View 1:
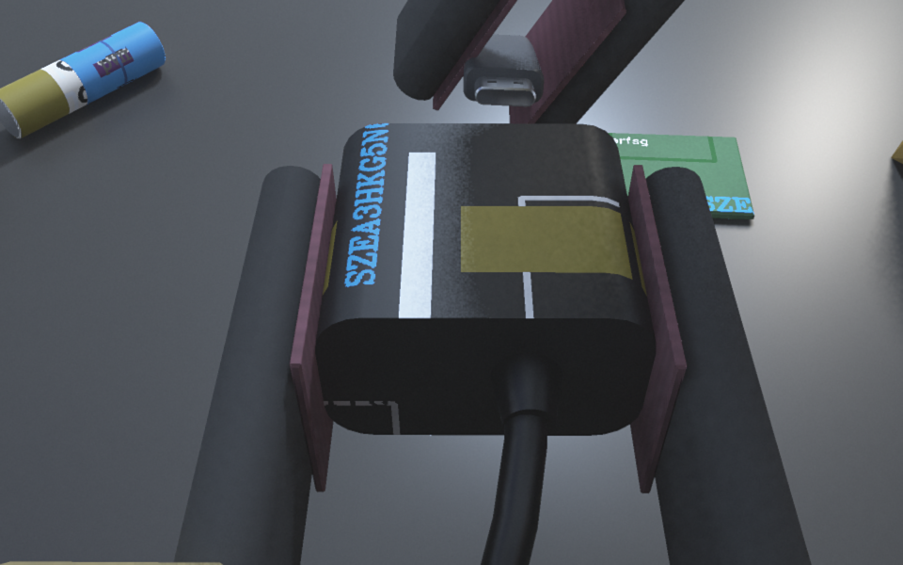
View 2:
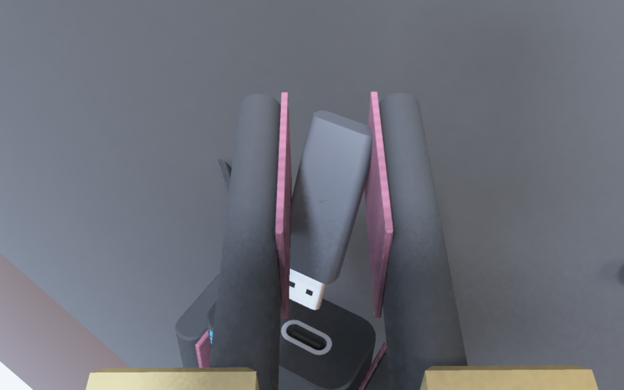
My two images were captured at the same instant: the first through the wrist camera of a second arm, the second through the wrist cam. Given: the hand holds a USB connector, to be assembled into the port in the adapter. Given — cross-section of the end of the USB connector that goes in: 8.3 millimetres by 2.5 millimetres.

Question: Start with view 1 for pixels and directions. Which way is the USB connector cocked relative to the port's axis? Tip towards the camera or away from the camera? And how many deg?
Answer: 21° towards
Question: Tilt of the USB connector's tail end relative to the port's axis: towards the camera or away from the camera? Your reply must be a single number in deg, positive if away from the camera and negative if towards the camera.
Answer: 21
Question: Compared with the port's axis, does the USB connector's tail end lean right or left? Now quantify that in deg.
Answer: 1° left
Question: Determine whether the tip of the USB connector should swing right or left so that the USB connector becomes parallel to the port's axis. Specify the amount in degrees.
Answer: 1° left
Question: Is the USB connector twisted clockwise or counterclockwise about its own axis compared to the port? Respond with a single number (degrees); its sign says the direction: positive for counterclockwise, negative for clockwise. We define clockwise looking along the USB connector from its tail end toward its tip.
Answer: 2
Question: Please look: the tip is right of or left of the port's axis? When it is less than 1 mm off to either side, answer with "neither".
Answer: neither
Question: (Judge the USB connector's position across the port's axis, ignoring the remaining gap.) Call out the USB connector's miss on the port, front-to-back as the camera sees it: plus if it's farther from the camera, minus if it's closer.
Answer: -2.2 mm
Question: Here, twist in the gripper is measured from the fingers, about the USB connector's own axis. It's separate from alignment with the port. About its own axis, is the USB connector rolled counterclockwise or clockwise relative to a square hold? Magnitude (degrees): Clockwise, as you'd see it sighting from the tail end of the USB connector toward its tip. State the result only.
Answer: 25° clockwise
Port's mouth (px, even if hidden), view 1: x=513, y=178
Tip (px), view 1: x=505, y=97
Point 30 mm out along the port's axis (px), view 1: x=505, y=49
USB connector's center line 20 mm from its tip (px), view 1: x=500, y=67
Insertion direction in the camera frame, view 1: [-0.01, 0.72, -0.70]
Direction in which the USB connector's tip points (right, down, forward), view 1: [-0.02, 0.42, -0.91]
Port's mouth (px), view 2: x=306, y=337
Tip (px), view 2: x=299, y=300
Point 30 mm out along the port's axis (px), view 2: x=311, y=238
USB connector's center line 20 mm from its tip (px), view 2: x=324, y=206
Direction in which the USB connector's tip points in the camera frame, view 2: [-0.22, 0.88, 0.42]
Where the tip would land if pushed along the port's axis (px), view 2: x=298, y=343
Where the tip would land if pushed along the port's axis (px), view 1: x=509, y=165
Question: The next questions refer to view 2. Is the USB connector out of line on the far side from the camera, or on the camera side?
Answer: On the camera side, 1.6 mm.
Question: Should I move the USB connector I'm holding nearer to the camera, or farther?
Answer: I should move it farther.
